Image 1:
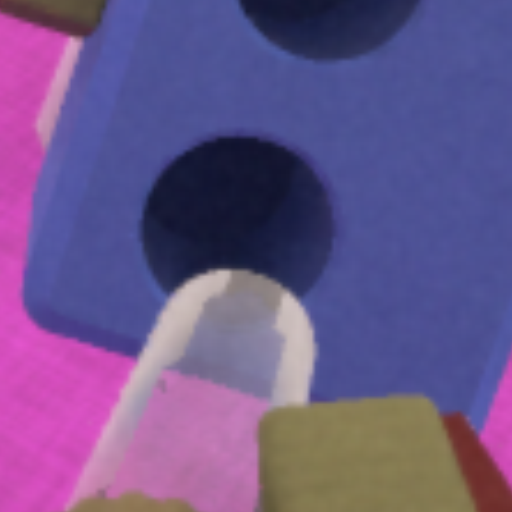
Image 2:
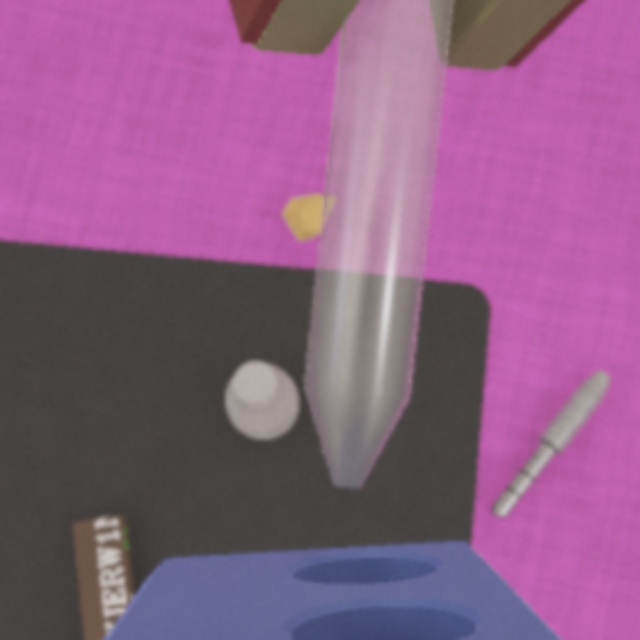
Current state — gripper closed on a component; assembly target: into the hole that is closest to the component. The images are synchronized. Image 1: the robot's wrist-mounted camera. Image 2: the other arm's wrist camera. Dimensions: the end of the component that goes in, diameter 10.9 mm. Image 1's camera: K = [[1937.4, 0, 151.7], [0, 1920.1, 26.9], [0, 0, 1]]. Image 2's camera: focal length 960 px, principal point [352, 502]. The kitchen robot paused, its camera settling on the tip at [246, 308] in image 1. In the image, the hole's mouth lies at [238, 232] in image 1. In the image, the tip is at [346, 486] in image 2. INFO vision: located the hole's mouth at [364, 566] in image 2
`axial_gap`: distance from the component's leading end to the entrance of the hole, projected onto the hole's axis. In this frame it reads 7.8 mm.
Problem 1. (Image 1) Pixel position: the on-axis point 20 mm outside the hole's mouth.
[262, 299]

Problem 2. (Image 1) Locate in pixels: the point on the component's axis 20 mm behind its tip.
[218, 395]

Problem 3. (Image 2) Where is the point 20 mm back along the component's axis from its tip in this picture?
[367, 293]

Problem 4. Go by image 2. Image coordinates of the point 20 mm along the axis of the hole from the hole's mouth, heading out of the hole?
[355, 368]

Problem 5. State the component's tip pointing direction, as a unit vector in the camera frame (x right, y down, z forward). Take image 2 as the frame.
[-0.11, 0.99, 0.07]

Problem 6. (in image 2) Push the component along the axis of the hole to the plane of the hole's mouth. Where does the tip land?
[350, 559]

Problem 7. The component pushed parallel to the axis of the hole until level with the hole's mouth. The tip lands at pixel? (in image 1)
[238, 282]

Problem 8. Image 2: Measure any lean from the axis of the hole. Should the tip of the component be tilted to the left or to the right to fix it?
The tip should be tilted to the right.

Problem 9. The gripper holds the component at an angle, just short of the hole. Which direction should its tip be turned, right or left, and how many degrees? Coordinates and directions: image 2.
Right, 9 degrees

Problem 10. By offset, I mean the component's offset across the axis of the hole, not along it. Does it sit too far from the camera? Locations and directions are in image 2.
Yes.

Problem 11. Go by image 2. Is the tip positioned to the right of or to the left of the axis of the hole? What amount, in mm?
1.4 mm left

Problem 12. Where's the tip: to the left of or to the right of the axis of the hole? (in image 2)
left

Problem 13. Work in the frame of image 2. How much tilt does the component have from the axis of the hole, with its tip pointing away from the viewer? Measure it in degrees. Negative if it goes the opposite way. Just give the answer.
-4
